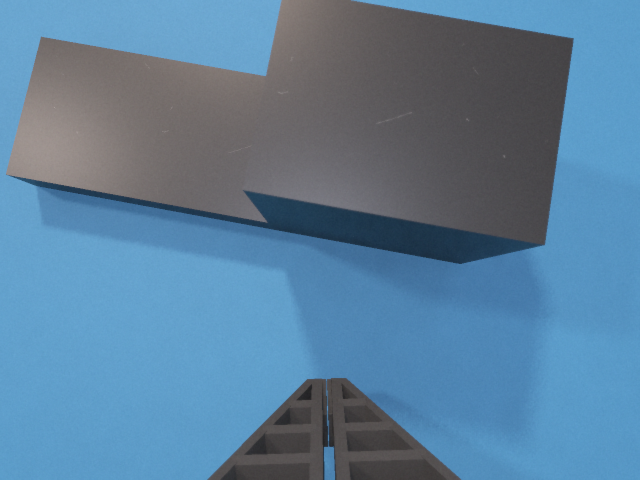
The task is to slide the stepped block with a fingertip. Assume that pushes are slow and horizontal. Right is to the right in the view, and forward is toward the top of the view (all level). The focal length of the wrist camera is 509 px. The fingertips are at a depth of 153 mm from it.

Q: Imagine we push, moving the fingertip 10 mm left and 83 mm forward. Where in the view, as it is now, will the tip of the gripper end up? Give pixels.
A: [294, 126]

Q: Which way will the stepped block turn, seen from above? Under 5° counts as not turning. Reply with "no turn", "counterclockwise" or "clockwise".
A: clockwise
